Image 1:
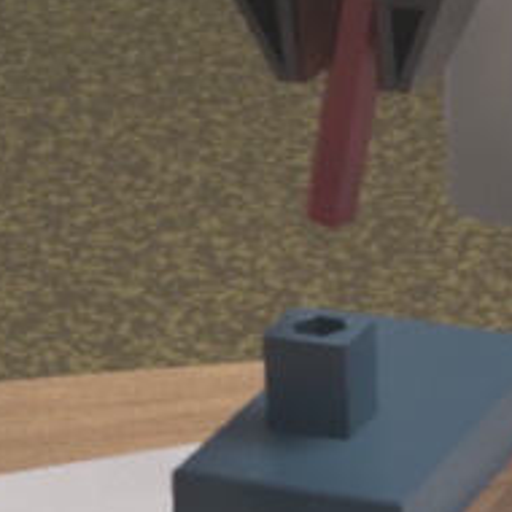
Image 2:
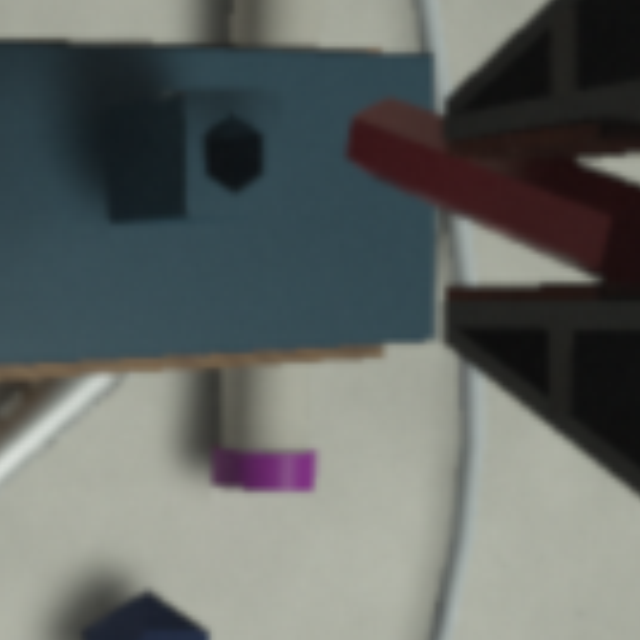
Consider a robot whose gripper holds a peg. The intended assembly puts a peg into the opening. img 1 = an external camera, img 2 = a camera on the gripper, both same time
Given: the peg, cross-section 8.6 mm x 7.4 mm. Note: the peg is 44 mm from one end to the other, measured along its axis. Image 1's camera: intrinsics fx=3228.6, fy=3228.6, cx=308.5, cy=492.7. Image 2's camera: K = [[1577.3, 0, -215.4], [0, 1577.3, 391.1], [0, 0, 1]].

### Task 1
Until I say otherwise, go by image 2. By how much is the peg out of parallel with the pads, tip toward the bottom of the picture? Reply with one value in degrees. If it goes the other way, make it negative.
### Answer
-16
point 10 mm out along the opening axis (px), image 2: (293, 144)
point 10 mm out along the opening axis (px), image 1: (317, 265)
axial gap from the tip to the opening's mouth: 16.8 mm
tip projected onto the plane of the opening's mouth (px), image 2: (276, 153)
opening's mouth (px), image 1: (319, 325)
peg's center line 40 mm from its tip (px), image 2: (614, 230)
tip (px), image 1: (330, 211)
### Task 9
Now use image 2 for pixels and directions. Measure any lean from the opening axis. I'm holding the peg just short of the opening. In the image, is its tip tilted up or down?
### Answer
Up
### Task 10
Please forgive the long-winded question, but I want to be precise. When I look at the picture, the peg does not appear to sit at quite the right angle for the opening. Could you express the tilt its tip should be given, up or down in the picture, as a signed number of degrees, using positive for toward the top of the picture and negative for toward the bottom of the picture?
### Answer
-14°
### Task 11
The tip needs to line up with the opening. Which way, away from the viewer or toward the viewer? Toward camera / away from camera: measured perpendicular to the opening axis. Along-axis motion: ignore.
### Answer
toward
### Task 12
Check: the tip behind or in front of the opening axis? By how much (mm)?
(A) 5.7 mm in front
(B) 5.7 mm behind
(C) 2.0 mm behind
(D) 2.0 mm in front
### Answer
B
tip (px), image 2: (382, 138)
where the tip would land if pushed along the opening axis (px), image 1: (333, 312)
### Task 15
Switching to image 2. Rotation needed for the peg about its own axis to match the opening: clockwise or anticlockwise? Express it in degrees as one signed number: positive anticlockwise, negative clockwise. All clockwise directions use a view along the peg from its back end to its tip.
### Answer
1
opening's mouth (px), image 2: (234, 153)
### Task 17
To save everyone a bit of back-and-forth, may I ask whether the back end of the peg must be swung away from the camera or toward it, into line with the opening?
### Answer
Away
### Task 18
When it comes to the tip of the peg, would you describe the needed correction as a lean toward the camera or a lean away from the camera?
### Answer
Toward
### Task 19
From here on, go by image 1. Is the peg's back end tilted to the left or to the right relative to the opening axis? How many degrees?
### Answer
right, 9°
